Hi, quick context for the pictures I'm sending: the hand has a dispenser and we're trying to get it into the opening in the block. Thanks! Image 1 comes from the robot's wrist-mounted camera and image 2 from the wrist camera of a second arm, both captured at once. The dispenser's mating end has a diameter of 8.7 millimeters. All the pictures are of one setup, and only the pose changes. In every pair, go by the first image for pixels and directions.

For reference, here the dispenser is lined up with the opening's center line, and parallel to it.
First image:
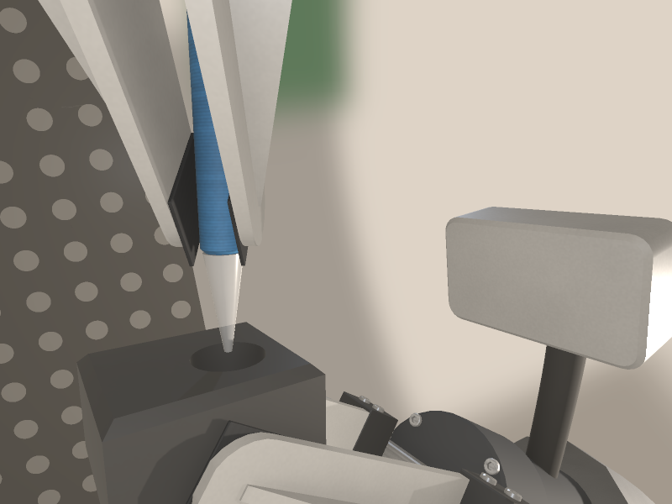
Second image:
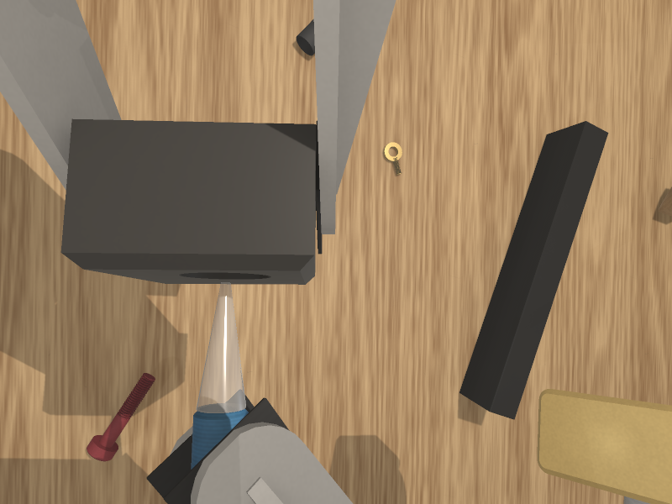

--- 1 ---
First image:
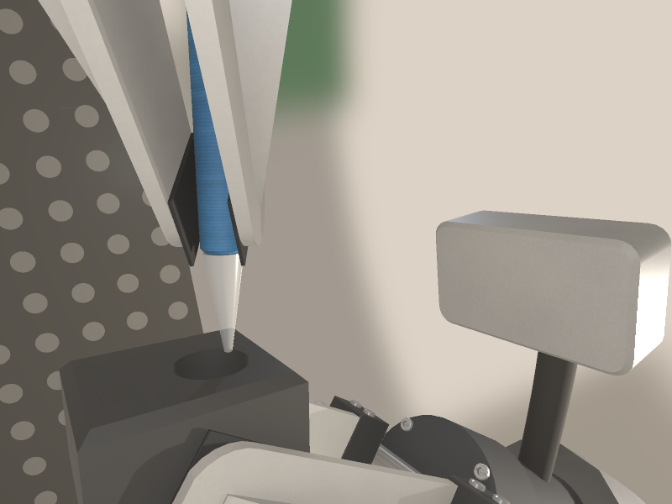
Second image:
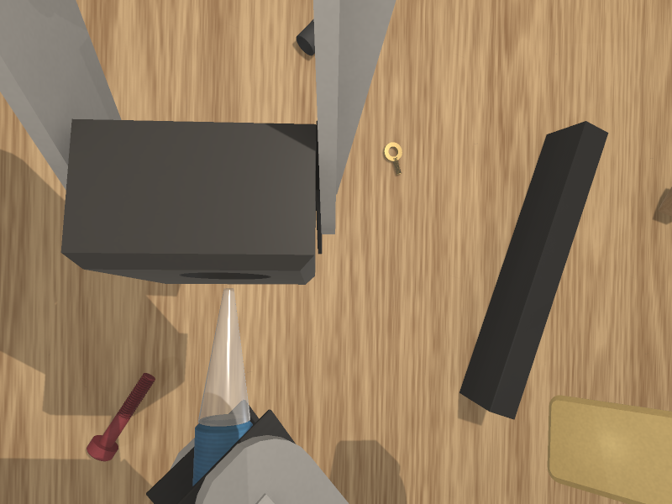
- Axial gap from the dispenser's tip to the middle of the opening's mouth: 2.4 mm

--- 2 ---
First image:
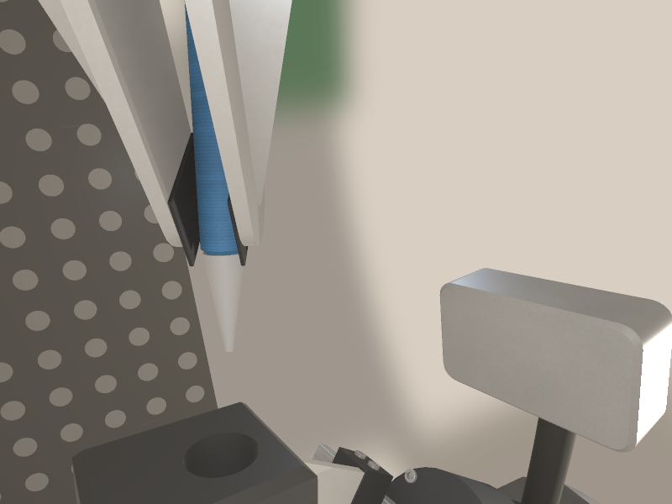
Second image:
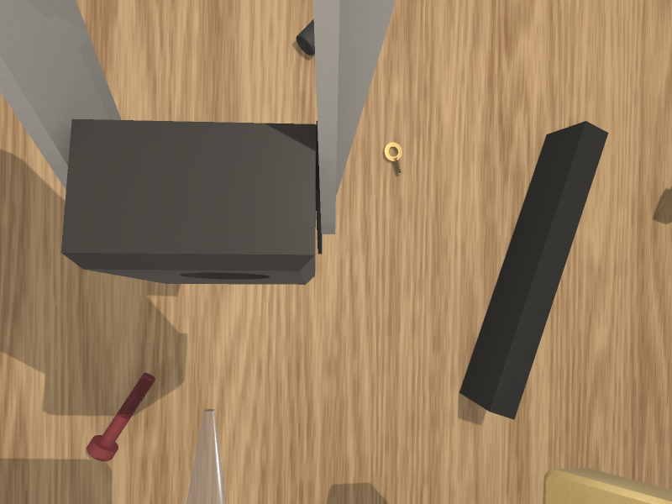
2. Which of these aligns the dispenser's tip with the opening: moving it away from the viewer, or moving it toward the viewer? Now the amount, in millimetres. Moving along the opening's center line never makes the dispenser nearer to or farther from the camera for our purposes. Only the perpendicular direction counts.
2.4 mm toward
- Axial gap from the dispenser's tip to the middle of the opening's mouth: 23.1 mm

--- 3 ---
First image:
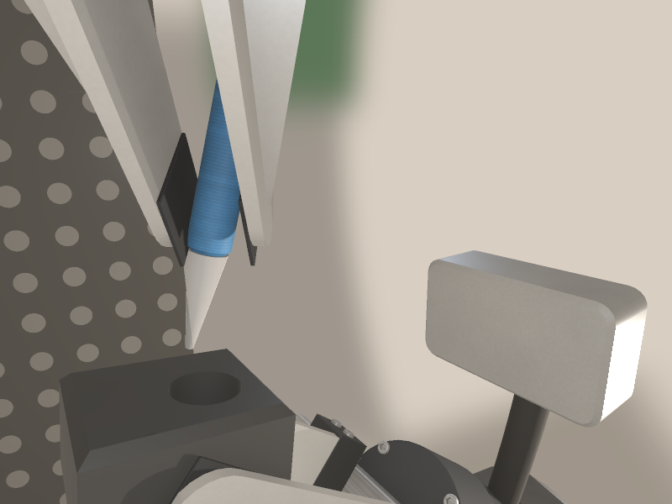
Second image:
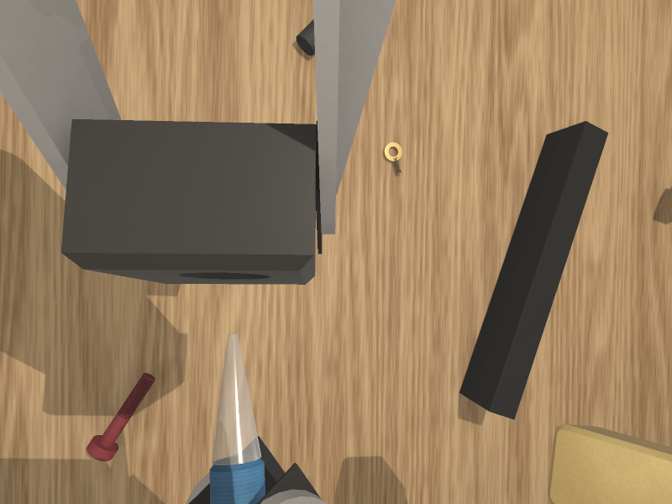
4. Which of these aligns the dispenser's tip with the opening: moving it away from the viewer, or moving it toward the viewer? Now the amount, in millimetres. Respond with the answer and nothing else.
2.2 mm away
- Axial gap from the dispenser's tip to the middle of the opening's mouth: 10.7 mm
